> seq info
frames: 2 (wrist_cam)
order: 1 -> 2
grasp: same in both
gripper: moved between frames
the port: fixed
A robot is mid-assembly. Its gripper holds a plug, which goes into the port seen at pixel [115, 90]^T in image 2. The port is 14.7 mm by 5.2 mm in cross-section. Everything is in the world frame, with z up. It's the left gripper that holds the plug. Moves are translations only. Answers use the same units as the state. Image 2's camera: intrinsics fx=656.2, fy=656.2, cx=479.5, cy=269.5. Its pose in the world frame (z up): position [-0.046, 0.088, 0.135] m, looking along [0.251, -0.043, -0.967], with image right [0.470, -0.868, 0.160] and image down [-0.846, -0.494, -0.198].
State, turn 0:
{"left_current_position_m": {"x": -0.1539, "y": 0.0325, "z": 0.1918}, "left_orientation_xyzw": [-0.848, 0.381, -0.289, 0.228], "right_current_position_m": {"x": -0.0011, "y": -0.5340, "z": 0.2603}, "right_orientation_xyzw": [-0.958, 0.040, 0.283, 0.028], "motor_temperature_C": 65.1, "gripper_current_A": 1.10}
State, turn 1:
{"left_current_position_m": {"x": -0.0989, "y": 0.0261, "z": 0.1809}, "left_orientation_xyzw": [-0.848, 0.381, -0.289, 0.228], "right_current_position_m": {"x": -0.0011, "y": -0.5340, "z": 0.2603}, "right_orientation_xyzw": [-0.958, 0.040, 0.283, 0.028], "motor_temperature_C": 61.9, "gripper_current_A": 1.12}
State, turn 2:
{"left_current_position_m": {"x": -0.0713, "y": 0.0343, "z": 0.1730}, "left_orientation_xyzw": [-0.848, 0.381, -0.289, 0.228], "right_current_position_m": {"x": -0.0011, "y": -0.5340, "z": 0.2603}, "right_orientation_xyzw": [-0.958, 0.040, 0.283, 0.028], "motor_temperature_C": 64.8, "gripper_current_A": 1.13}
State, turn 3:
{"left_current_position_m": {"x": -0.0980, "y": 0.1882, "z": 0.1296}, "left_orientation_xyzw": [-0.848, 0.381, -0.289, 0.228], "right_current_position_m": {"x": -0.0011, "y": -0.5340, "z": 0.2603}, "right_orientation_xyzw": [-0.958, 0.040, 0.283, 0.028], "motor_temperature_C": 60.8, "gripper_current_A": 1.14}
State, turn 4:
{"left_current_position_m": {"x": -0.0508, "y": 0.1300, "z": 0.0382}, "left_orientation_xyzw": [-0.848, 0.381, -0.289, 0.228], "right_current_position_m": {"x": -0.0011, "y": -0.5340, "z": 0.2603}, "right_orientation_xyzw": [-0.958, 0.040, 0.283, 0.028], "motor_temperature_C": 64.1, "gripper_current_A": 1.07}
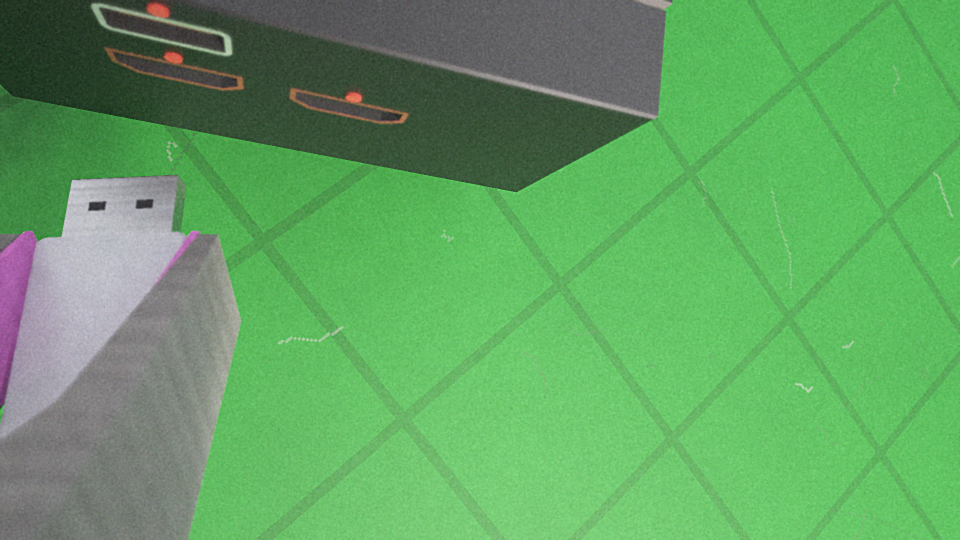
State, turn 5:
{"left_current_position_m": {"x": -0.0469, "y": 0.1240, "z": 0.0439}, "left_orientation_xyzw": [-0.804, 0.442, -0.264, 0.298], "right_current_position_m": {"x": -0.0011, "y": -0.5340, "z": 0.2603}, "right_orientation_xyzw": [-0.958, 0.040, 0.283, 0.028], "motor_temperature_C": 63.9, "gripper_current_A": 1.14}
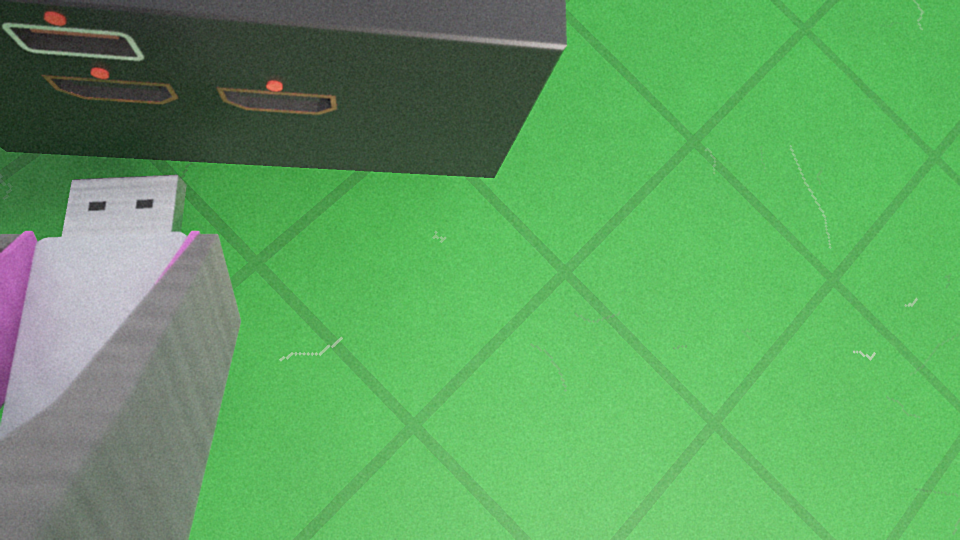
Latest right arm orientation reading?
[-0.958, 0.040, 0.283, 0.028]
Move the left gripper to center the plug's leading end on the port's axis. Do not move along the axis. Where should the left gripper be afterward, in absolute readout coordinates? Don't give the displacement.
{"x": -0.0487, "y": 0.1273, "z": 0.0438}
